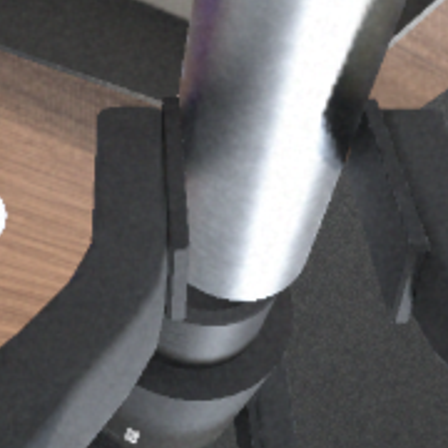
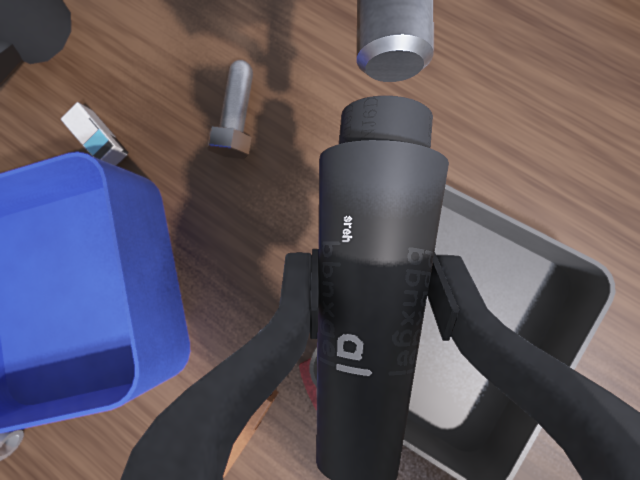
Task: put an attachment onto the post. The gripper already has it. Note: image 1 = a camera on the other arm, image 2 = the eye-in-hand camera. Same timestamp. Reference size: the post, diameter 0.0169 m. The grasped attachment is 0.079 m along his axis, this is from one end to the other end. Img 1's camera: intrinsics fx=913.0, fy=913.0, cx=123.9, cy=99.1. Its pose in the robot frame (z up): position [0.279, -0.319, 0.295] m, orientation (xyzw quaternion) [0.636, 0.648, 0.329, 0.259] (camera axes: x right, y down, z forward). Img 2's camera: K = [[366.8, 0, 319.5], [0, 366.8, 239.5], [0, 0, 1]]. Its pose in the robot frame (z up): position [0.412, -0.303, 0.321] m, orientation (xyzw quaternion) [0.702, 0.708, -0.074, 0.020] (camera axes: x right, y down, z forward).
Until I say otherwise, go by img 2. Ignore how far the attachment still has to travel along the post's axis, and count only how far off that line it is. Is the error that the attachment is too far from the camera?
Yes
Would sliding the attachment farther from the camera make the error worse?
Yes
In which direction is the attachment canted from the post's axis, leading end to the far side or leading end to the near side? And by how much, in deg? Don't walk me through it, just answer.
far side, 1 degree
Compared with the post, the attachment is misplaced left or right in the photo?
Left
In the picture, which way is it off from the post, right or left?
left
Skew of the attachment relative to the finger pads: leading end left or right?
right
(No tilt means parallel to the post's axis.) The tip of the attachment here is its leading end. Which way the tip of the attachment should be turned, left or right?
It should be turned to the left.
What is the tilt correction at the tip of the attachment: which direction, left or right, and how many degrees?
Left, 5°
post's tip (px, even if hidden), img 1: [231, 242]
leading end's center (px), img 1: [202, 248]
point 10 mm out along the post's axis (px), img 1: [219, 287]
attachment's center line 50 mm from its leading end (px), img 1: [142, 416]
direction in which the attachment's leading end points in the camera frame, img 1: [0.13, -0.67, -0.73]
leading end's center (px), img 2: [386, 116]
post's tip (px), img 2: [394, 67]
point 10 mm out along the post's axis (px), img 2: [394, 110]
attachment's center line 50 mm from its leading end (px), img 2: [367, 331]
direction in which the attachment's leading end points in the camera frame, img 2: [0.10, -0.99, 0.09]
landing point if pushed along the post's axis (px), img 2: [386, 79]
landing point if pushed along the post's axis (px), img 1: [211, 206]
